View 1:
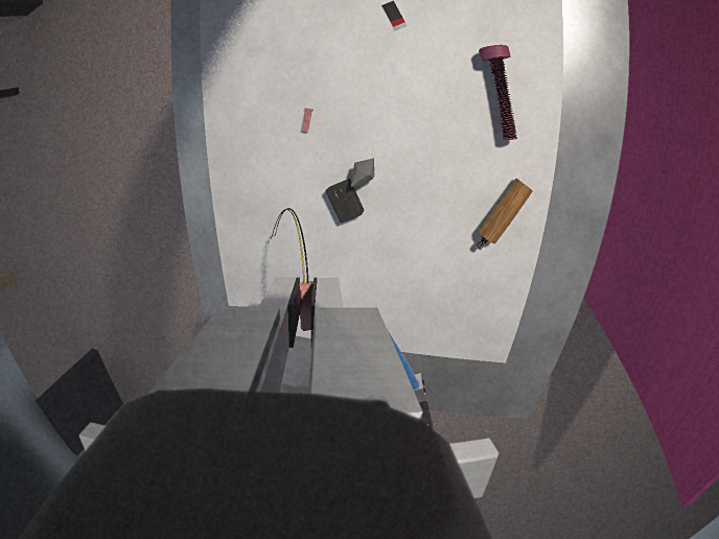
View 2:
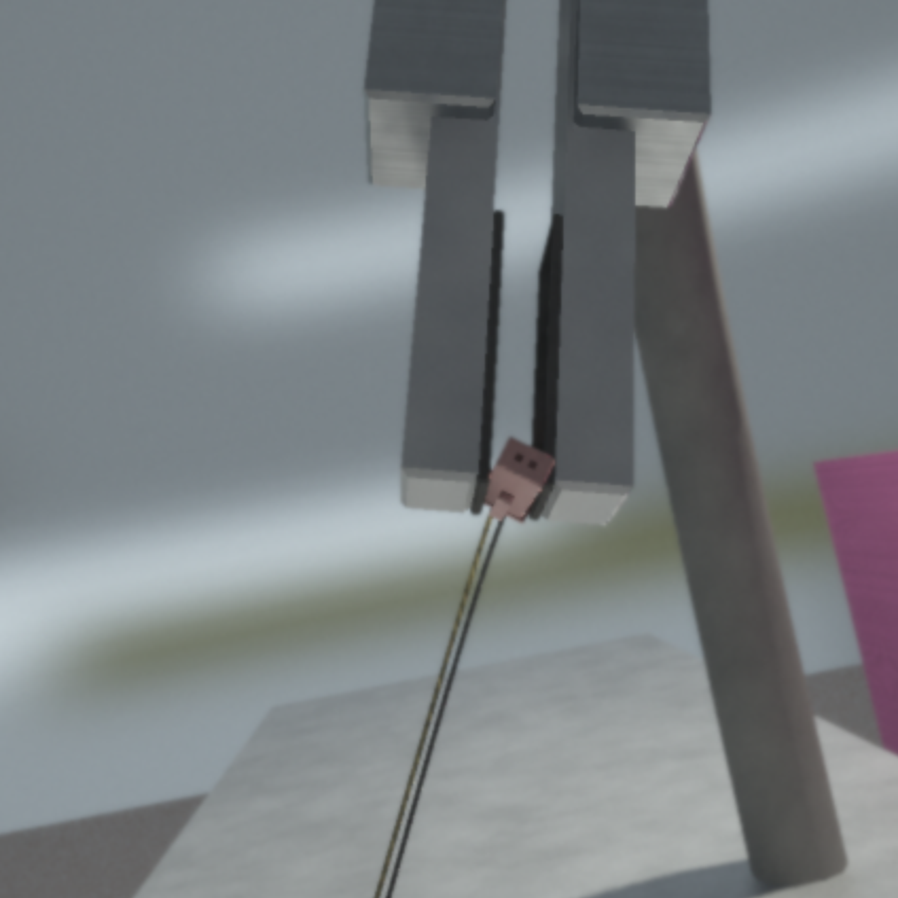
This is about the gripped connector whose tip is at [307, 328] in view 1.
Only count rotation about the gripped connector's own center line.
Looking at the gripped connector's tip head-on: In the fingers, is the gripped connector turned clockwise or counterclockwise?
clockwise

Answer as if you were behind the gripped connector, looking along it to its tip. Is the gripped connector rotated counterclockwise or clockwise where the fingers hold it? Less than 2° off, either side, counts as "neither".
counterclockwise

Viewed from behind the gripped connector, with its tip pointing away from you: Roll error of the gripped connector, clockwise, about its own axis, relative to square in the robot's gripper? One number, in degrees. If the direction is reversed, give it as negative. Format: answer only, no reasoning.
-23

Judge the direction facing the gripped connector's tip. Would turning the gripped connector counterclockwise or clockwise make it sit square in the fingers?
counterclockwise
